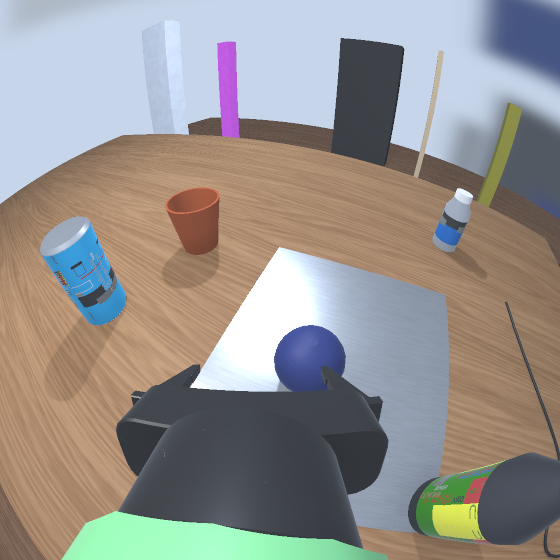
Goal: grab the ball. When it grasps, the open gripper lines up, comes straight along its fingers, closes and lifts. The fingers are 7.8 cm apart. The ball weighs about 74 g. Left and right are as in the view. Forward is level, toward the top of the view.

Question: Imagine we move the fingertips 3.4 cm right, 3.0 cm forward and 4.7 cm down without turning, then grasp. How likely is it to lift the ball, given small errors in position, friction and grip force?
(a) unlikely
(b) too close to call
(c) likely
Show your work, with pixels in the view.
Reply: Open fingertips: [258, 361] and [348, 360]
Their height above the table: 3.2 cm
Way in: clear.
The fingers overlap it by 2.8 cm from their tips.
Width at the pads: 6.0 cm
Once gripped, the pads press on it head-on.
Weight: about 74 g
Center of mass: [309, 360]
The pads can hold that.
Answer: c

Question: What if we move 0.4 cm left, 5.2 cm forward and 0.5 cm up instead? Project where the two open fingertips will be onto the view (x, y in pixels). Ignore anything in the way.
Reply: [206, 301] and [309, 302]

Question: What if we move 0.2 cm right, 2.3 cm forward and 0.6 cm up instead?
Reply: [207, 333] and [322, 334]

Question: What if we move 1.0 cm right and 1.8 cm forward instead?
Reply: [218, 344] and [332, 344]

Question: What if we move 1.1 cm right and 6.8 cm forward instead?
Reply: [229, 291] and [326, 291]

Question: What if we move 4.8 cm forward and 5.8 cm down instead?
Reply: [223, 348] and [307, 349]

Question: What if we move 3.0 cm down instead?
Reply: [210, 384] and [314, 386]

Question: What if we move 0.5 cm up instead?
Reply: [198, 364] and [321, 366]

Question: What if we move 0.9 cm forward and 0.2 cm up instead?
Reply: [201, 354] and [320, 355]
